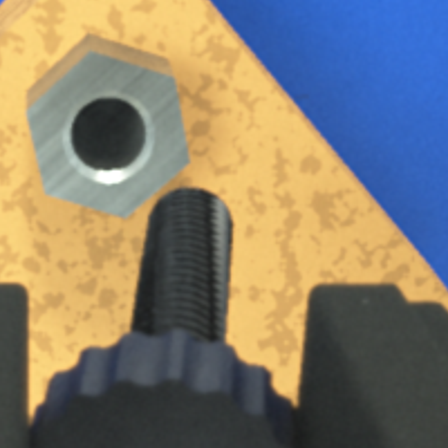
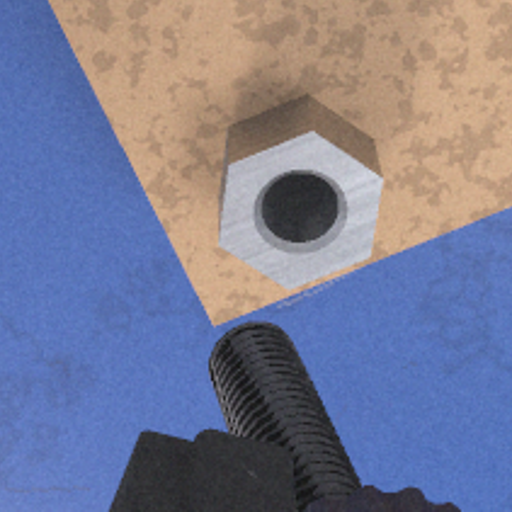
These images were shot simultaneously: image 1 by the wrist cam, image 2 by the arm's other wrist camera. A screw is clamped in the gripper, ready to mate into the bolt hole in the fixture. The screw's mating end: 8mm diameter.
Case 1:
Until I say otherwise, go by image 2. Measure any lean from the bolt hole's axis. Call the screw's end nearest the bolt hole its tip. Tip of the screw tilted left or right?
Left
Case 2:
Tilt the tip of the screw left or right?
Right
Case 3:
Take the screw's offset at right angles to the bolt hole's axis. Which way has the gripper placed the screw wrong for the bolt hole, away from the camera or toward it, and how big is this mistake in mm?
Toward the camera, 2.5 mm.
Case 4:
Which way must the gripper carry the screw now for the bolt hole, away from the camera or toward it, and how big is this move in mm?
Away from the camera, 2.5 mm.
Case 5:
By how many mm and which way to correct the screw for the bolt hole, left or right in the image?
5.8 mm right
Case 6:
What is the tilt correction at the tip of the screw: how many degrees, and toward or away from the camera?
5° toward the camera
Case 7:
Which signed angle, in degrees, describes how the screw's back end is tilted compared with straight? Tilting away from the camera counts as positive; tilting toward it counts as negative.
-5°
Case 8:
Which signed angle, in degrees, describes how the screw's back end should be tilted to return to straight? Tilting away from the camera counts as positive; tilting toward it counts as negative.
+5°
